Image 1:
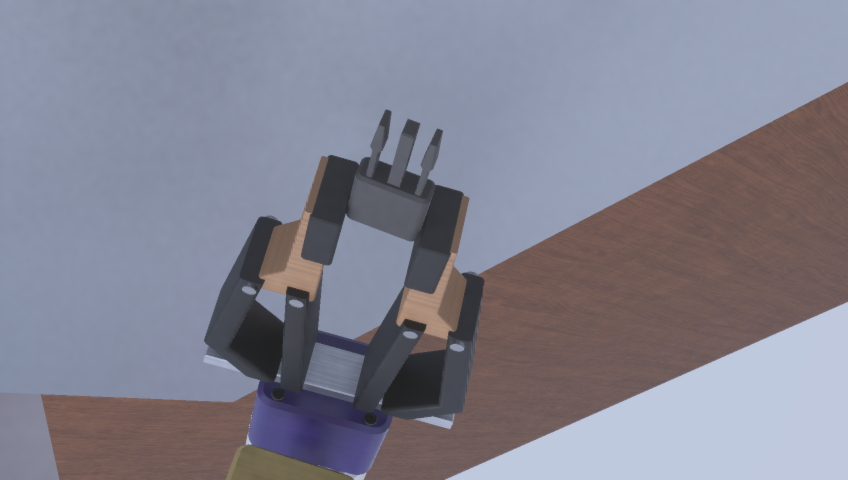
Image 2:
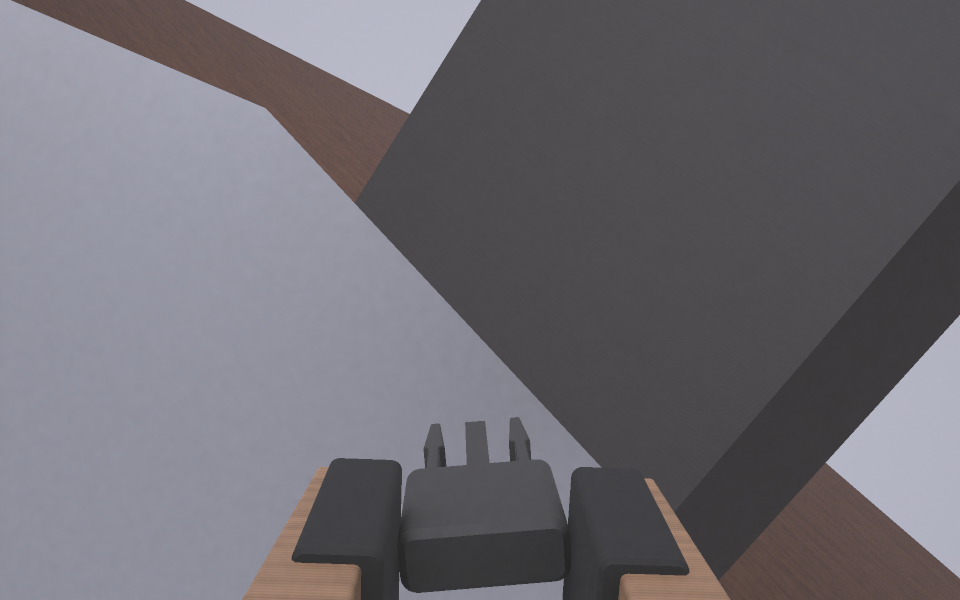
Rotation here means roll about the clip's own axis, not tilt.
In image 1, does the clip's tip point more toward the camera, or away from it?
toward

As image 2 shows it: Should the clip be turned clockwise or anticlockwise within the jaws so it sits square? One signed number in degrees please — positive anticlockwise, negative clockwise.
-7
